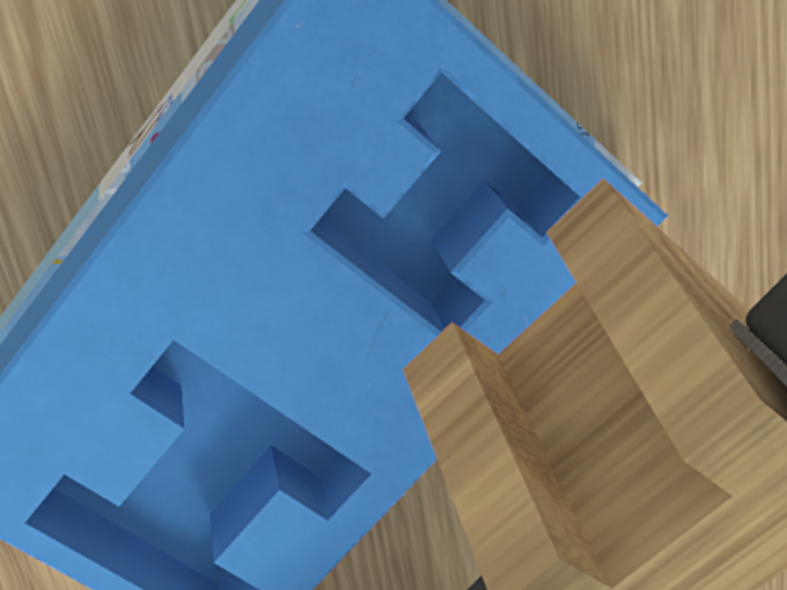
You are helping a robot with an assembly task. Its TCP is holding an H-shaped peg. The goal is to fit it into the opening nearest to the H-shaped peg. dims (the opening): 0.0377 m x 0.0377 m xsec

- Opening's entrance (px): (447, 215)
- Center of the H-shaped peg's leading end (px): (581, 340)
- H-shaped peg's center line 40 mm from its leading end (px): (697, 544)
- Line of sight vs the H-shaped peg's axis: 44°
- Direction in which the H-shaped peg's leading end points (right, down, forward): [-0.19, -0.68, 0.71]

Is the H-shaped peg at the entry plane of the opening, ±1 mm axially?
No
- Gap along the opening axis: 69.0 mm
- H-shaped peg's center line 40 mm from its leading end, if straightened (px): (691, 486)
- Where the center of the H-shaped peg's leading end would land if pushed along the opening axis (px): (468, 191)

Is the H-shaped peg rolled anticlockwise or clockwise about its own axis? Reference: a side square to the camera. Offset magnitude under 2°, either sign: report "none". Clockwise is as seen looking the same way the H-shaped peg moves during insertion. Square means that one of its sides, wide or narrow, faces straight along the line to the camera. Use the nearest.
Anticlockwise

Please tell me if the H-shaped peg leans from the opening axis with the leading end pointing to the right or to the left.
Left

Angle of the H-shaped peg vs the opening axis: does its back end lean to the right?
Yes

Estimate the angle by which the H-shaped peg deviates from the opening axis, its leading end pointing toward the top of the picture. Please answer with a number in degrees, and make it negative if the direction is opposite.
13

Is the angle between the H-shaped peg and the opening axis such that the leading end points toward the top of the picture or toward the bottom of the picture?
Up

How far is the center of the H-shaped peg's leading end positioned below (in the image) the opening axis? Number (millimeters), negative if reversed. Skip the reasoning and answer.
-4.4
